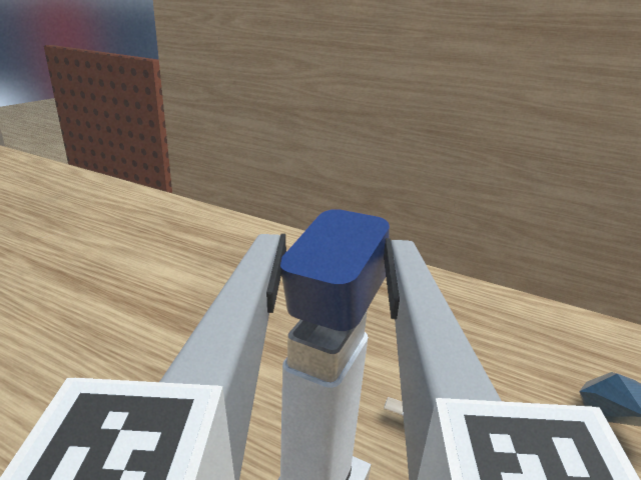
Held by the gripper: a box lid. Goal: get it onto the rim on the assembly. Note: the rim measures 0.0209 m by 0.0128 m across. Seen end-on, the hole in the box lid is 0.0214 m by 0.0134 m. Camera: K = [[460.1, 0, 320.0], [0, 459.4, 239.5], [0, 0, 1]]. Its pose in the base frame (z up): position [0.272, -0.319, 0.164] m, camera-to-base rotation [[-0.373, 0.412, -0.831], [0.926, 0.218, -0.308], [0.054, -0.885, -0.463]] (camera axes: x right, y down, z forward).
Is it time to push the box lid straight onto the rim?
No. Swing the box lid's back end 6.8° right and 8.0° away from the camera, pivoting on its lower end. Move the box lid 1.8 mm left. Then guide it straight on.
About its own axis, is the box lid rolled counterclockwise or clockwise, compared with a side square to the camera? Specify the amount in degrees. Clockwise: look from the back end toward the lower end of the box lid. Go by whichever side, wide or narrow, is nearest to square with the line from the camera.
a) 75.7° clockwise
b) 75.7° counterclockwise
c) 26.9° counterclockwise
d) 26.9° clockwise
d
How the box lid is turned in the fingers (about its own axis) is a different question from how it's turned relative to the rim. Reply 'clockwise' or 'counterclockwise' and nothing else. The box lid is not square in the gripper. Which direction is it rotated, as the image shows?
clockwise
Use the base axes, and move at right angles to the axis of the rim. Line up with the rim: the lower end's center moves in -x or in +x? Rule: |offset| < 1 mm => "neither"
neither
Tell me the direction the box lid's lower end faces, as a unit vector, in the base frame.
[-0.17, 0.07, -0.98]
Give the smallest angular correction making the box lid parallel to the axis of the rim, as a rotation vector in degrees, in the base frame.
[-4, -10, 0]
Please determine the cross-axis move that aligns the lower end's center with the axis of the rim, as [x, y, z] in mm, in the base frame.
[0.4, -1.7, 0.0]
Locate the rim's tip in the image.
x=329, y=321
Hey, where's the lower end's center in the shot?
x=339, y=288
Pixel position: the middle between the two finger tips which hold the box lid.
x=335, y=244
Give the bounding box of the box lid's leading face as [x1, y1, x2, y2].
[280, 250, 393, 336]
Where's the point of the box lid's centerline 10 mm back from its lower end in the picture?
x=337, y=253
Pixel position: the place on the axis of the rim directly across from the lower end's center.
x=332, y=287
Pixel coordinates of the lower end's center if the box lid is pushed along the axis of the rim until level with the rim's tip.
x=336, y=322
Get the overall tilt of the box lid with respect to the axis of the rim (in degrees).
10.4°
